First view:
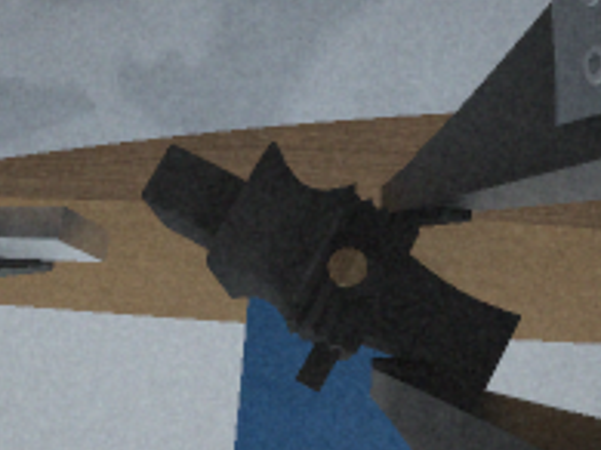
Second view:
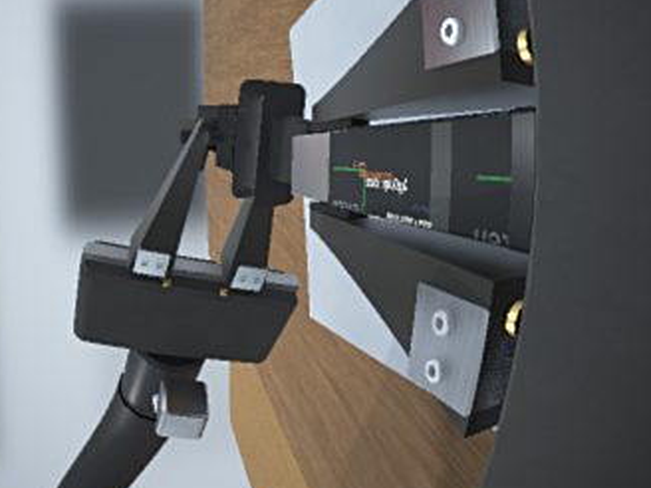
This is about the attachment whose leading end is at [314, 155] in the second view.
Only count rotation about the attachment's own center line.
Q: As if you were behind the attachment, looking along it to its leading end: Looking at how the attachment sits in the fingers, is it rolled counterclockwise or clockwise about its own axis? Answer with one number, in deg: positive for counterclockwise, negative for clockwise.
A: -11
